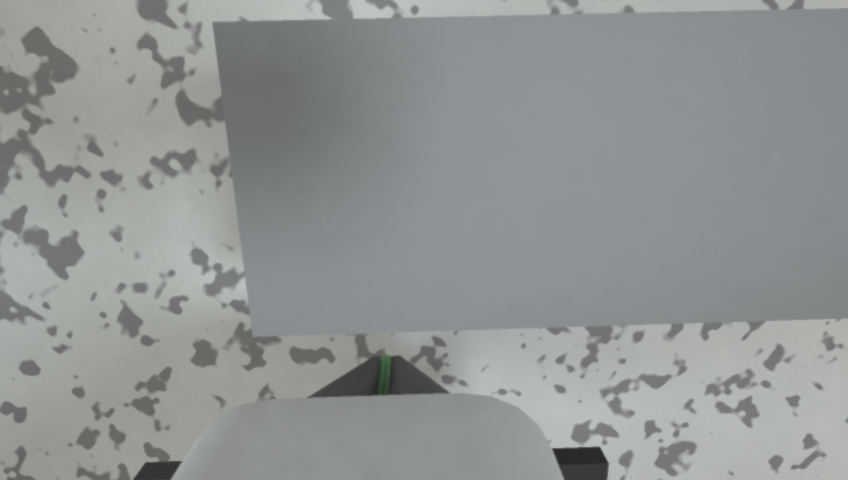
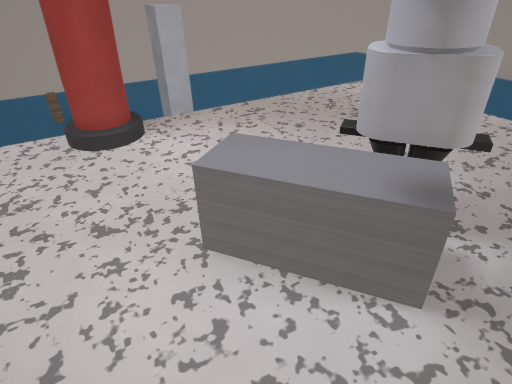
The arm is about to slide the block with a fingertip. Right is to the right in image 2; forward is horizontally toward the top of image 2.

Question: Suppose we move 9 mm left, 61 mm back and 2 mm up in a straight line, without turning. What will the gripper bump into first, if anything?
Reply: The block
